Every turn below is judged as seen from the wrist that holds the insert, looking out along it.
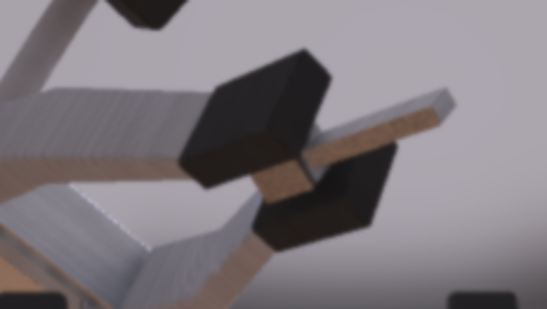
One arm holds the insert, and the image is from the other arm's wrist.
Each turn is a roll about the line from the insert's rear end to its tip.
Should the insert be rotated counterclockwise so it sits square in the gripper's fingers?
no

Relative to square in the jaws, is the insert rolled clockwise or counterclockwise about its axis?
counterclockwise
